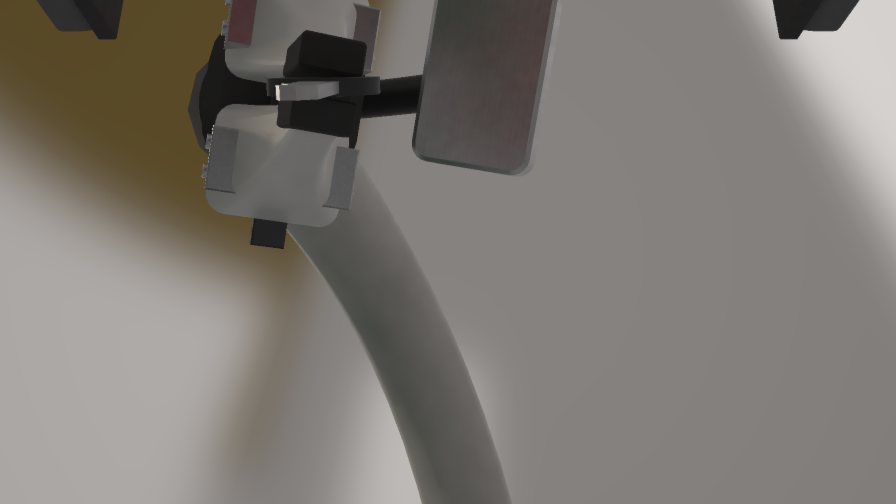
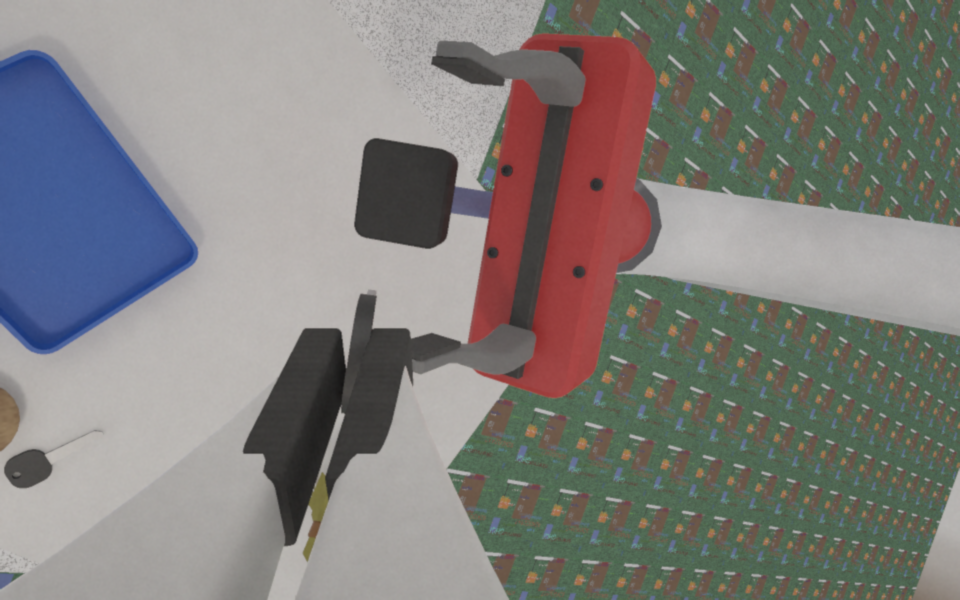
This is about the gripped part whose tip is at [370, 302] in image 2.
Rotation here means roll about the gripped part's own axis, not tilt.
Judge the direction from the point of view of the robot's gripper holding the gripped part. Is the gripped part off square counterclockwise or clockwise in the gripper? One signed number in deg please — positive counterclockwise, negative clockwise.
-10.3
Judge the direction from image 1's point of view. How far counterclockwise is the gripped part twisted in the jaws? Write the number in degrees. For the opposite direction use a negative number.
10.3
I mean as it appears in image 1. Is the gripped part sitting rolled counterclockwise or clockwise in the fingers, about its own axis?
Counterclockwise
